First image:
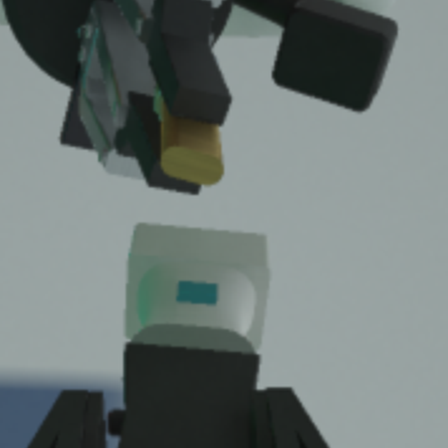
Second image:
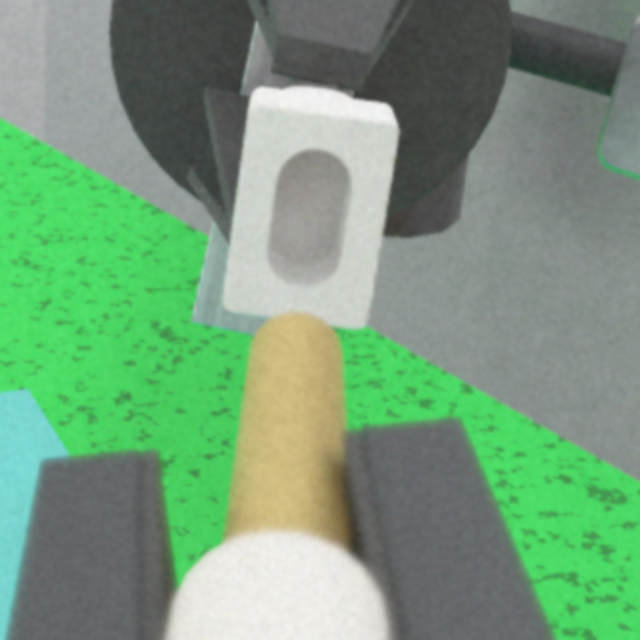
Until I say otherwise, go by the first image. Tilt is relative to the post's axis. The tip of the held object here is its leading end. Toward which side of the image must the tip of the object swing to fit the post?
Left
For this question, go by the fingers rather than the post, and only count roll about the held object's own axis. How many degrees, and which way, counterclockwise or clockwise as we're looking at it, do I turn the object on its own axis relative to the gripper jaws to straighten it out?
5 degrees counterclockwise
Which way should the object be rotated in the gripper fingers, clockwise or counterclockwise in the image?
Counterclockwise
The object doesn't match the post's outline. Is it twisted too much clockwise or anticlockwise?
anticlockwise
